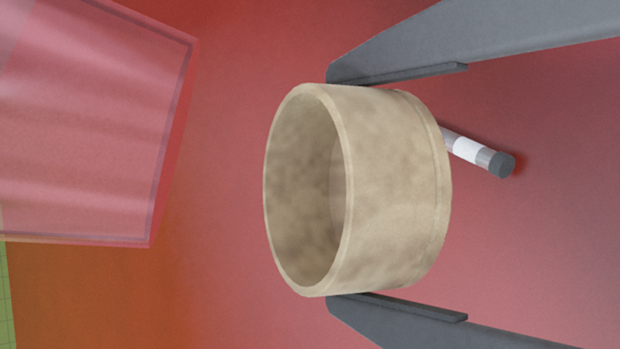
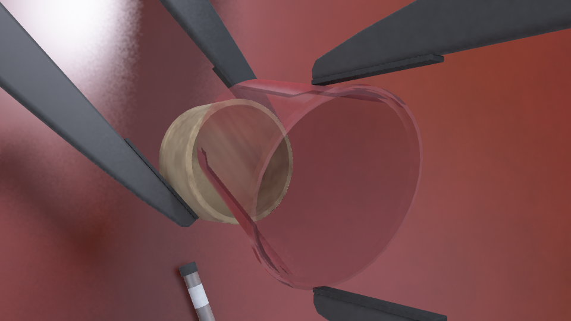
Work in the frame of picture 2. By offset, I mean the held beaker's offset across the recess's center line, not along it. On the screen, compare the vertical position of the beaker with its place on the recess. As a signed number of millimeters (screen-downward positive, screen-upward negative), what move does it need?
+7.4 mm
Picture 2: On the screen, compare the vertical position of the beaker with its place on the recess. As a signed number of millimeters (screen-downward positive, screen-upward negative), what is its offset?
-7.4 mm
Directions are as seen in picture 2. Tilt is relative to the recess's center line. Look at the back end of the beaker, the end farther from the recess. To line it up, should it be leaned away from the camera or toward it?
Away
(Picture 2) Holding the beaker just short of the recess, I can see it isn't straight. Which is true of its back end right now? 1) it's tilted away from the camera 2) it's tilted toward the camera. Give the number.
2
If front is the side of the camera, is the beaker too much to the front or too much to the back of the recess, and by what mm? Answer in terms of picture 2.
Too much to the front, 15.7 mm.
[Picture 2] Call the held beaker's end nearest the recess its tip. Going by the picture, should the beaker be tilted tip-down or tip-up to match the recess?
tip-down
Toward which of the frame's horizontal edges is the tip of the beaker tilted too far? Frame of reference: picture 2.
Toward the top edge
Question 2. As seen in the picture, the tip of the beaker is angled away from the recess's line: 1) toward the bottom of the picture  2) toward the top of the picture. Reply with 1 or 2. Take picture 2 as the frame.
2
